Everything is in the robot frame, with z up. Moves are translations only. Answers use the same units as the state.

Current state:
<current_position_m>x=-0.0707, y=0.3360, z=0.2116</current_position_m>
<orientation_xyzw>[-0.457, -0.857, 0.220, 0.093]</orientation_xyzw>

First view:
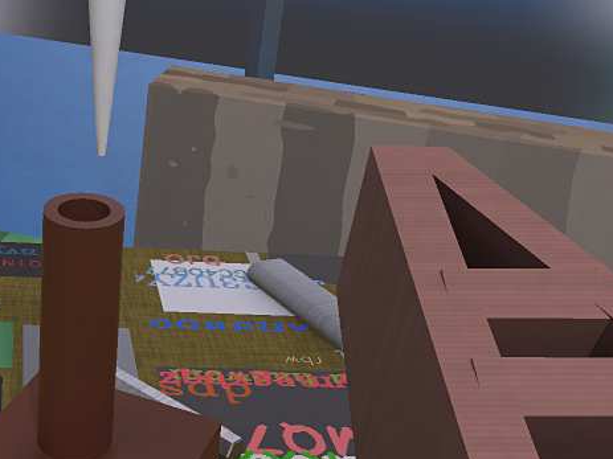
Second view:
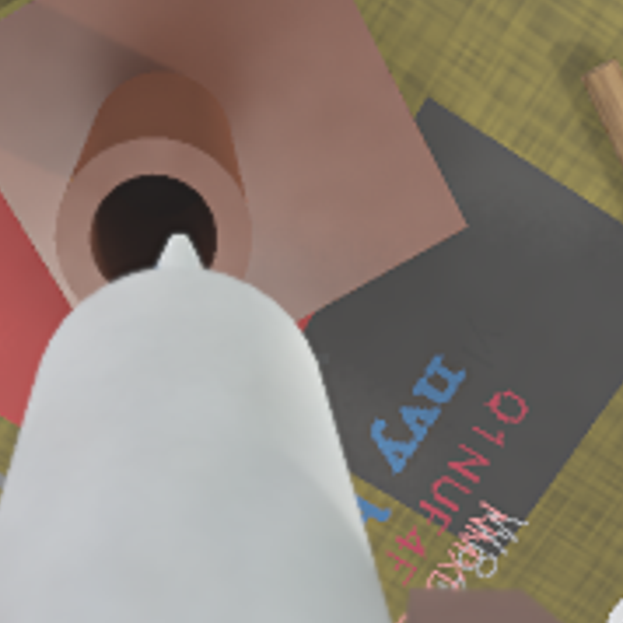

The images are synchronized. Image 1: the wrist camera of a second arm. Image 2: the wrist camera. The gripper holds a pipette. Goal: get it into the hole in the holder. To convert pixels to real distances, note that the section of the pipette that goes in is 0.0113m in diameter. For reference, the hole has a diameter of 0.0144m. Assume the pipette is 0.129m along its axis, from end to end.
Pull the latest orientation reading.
[-0.457, -0.857, 0.220, 0.093]

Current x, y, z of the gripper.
x=-0.0707, y=0.3360, z=0.2116

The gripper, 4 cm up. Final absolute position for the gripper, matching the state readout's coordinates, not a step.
x=-0.0707, y=0.3360, z=0.2516
